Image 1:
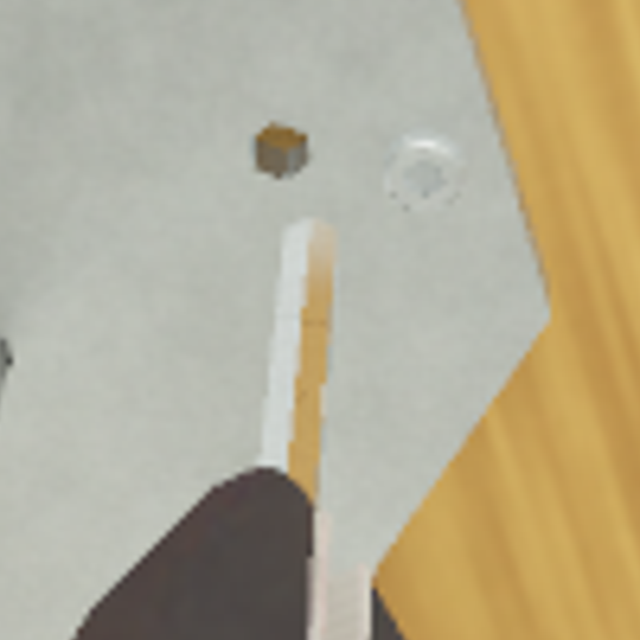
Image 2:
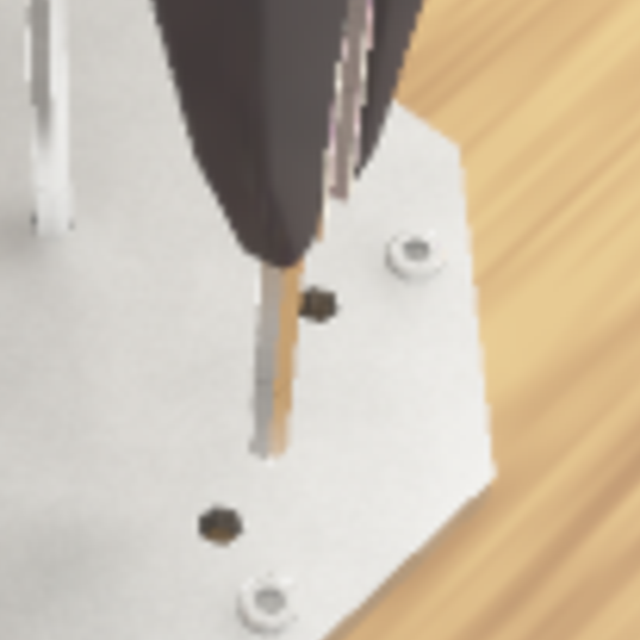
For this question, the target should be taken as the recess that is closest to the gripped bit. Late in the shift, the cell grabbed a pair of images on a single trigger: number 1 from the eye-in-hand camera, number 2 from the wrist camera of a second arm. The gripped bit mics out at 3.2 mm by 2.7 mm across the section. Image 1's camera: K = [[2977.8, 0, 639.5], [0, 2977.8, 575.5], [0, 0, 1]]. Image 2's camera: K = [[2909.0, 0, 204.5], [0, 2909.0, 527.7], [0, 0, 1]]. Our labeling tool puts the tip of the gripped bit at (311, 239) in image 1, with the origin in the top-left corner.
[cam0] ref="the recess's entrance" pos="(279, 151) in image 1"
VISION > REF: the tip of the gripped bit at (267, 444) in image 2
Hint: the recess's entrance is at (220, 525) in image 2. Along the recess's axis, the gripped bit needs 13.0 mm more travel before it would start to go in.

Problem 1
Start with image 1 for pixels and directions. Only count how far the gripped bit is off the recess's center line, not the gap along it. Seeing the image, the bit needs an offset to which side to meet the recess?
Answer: The left
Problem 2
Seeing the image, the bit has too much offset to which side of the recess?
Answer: The right
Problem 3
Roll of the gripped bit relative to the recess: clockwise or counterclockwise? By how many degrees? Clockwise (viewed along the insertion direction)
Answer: Hard to tell from this view: somewhere between 27.0° clockwise and 4.0° counterclockwise. A closer look or another angle would help.
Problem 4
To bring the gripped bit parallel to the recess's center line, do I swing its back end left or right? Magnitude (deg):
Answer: 0.0°
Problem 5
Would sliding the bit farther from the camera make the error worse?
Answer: No
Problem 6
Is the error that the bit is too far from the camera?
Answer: No
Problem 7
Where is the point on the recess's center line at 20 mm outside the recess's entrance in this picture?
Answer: (257, 342)
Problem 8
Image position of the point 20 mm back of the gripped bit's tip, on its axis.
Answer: (291, 455)
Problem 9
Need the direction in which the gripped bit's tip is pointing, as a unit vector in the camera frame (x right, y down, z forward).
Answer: [-0.04, -0.61, 0.79]
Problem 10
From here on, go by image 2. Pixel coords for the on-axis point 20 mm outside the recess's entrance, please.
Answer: (228, 378)
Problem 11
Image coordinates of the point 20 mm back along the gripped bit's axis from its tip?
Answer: (280, 281)
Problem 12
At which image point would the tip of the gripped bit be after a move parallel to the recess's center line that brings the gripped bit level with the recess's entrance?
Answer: (260, 537)
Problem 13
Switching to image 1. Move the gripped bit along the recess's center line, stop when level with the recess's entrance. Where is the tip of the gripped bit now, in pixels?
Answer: (322, 120)
